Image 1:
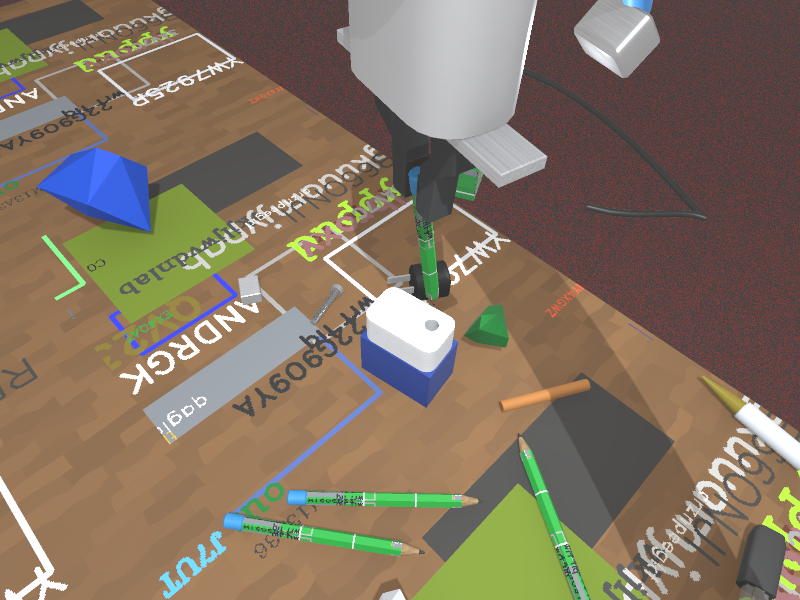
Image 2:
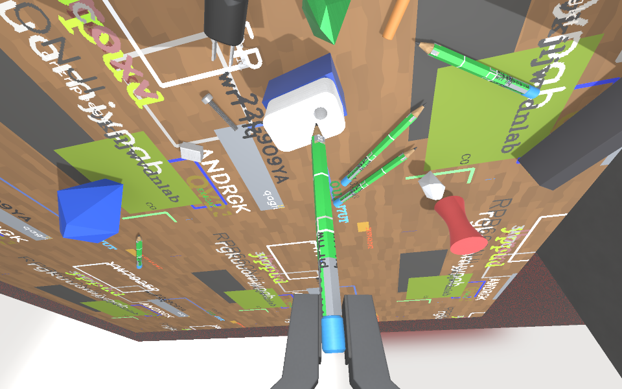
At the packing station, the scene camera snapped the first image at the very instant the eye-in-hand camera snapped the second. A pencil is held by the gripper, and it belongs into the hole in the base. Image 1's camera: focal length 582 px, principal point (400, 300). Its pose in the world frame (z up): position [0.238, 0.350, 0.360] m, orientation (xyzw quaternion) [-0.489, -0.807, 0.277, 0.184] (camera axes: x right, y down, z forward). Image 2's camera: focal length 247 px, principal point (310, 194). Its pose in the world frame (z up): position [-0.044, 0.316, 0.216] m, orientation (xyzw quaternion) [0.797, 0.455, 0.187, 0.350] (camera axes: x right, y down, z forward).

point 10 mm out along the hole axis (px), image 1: (432, 315)

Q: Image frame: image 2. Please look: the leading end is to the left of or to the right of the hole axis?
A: left

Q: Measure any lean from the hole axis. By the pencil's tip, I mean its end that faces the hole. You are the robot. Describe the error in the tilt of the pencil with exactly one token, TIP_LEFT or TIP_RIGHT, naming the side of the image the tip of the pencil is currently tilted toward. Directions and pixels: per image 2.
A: TIP_LEFT
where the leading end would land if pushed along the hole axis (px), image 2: (316, 110)
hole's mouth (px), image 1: (431, 325)
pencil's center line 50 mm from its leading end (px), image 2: (321, 190)
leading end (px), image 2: (316, 123)
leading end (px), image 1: (433, 305)
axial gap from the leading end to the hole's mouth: 16 mm

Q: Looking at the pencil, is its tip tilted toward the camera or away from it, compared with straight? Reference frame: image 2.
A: toward
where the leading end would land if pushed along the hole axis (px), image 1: (432, 320)
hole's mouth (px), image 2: (320, 113)
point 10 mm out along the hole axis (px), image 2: (320, 121)
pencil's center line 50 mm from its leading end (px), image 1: (428, 260)

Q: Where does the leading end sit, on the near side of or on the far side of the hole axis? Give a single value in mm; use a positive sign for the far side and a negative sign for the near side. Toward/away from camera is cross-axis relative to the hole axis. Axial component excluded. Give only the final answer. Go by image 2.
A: -2

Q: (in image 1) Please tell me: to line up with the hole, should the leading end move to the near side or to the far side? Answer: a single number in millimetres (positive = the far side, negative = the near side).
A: -4

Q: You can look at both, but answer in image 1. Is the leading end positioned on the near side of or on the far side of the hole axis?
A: far side
